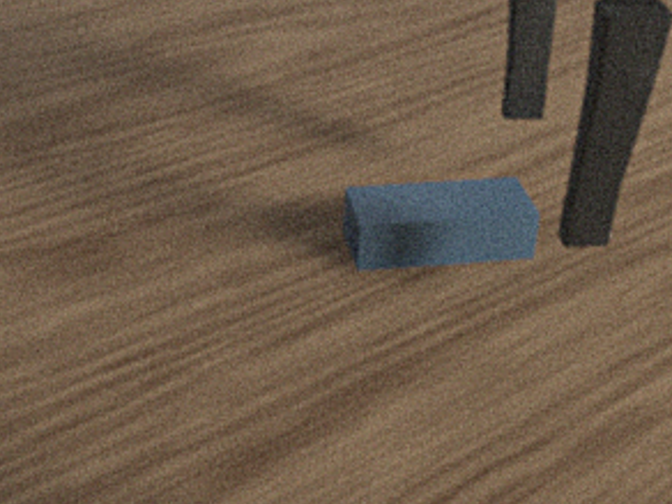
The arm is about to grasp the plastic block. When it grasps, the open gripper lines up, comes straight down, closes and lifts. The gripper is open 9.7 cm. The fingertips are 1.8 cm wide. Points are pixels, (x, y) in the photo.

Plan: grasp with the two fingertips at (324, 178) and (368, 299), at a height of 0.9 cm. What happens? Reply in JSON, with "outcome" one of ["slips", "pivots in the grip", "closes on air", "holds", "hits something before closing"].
{"outcome": "holds"}
